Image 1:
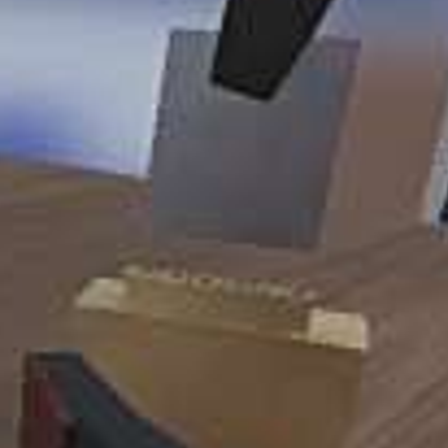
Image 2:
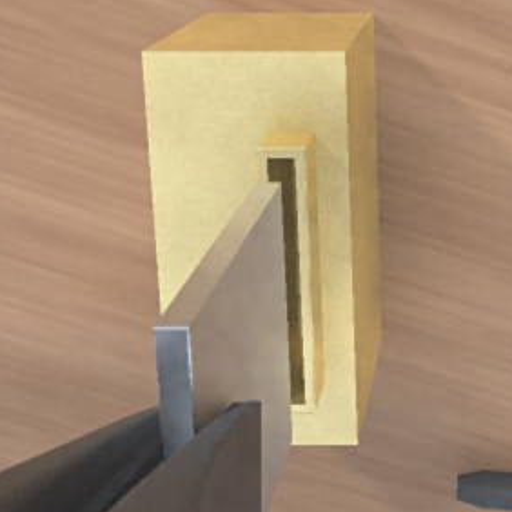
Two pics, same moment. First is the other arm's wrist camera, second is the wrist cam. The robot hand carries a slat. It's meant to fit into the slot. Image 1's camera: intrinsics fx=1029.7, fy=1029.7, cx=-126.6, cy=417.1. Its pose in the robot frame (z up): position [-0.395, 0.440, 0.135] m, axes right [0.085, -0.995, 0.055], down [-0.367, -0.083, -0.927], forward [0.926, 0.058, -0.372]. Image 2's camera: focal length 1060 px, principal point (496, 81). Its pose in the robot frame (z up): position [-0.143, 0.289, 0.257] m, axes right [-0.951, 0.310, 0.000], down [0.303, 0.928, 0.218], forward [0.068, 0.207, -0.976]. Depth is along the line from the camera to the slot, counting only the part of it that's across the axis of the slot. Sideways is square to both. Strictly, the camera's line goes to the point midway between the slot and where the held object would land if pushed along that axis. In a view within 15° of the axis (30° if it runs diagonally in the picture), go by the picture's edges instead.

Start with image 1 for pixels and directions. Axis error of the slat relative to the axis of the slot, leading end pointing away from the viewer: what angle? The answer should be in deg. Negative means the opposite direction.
0
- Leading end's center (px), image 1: (225, 240)
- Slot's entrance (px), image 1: (218, 282)
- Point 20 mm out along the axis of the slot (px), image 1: (230, 217)
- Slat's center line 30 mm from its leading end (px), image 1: (244, 138)
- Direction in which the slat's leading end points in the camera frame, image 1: [-0.06, 0.93, 0.37]
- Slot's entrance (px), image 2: (286, 284)
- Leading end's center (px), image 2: (275, 314)
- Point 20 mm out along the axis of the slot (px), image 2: (265, 329)
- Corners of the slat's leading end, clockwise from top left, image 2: (256, 182), (281, 182), (292, 438), (269, 438)
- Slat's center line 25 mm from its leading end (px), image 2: (243, 380)
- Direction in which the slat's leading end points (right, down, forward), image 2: [0.00, -0.22, 0.98]
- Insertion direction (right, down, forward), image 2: [0.00, -0.22, 0.98]
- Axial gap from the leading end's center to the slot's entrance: 13.1 mm
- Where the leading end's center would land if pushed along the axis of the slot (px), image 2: (288, 285)
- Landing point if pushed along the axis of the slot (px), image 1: (217, 282)
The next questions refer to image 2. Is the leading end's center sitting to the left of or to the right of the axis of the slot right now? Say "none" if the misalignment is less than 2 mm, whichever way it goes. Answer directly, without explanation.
none
